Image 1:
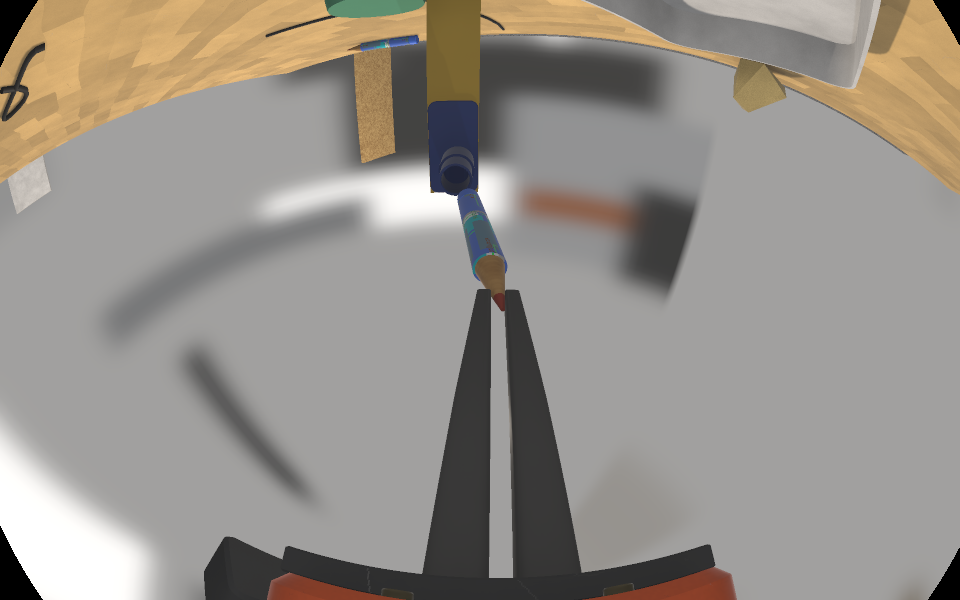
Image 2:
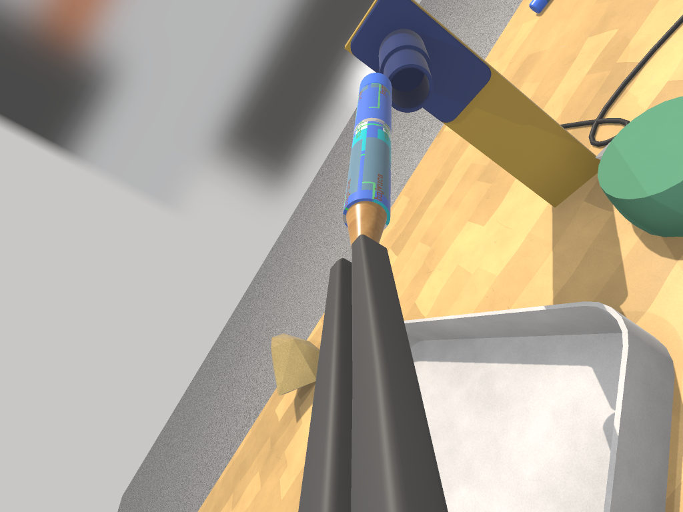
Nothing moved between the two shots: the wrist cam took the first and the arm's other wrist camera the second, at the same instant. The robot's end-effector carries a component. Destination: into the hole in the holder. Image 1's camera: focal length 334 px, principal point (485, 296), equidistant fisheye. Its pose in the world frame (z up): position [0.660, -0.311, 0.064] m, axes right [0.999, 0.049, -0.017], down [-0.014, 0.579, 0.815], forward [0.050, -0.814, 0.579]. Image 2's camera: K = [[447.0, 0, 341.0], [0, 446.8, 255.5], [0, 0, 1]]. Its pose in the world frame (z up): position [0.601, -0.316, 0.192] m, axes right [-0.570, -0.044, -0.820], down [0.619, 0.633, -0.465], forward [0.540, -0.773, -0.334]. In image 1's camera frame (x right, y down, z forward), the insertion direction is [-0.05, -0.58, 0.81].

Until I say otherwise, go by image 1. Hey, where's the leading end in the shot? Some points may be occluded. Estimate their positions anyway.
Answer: (468, 198)
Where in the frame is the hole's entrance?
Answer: (455, 179)
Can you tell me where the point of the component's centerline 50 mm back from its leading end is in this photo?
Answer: (476, 224)
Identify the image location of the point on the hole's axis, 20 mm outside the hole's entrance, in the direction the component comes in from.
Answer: (454, 187)
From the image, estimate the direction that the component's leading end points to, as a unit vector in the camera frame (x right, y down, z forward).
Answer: [-0.14, -0.56, 0.81]
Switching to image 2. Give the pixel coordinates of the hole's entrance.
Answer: (409, 89)
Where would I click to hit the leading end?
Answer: (375, 87)
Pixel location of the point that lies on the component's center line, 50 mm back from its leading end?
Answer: (372, 138)
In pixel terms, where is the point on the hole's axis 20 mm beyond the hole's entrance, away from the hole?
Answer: (412, 103)
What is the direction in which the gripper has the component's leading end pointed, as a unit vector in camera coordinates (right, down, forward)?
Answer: [0.09, -0.69, 0.71]
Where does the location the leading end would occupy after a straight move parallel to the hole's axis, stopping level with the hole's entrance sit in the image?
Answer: (375, 87)
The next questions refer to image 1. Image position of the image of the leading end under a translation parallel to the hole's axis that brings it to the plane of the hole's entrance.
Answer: (468, 198)
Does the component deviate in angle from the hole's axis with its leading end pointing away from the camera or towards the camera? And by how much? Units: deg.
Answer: Away, 1°
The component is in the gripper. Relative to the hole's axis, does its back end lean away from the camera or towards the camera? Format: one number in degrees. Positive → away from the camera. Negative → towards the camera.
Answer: -1
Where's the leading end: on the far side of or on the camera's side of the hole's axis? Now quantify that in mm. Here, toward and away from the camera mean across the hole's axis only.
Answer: Far side, 13.6 mm
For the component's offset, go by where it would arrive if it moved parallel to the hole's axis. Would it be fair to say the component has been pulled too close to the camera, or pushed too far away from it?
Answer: pushed
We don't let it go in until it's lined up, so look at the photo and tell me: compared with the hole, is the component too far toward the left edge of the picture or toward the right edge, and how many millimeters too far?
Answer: Toward the right edge, 9.8 mm
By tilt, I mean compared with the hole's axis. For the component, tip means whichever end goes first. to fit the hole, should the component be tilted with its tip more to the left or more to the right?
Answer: right
